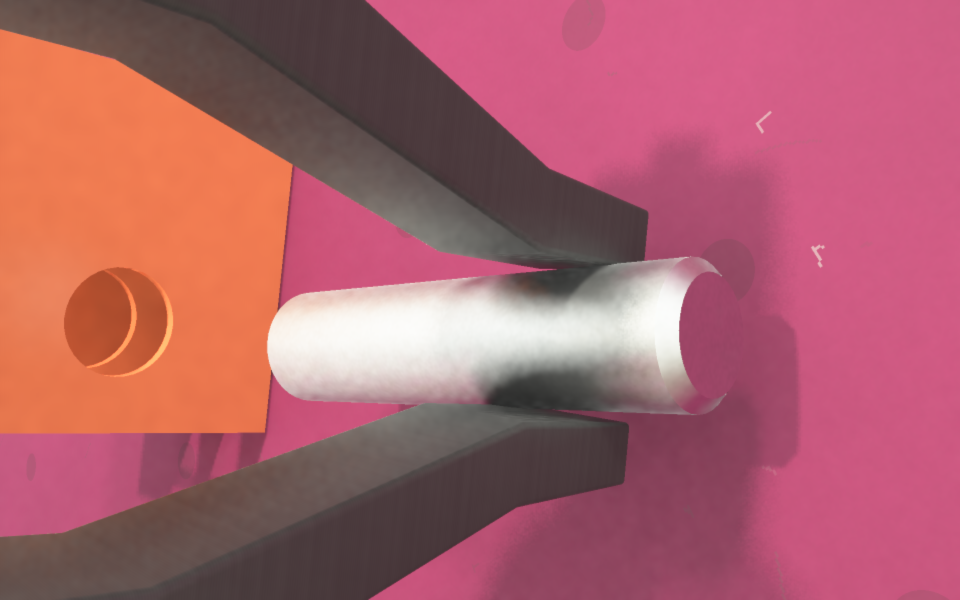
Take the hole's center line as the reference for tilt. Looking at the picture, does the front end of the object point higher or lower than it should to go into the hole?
lower
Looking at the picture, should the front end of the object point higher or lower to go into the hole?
higher
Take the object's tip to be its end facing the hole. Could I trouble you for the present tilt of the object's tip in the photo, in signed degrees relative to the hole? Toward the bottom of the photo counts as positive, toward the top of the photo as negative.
+6°
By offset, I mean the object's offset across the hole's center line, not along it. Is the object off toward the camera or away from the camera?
away from the camera
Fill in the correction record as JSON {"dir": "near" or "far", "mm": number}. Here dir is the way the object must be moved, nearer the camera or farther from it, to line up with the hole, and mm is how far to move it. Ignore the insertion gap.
{"dir": "near", "mm": 14.1}
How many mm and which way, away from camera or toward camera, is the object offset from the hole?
14.1 mm away from the camera.
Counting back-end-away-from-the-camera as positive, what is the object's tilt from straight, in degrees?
3 degrees
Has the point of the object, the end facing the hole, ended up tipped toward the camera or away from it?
Toward the camera
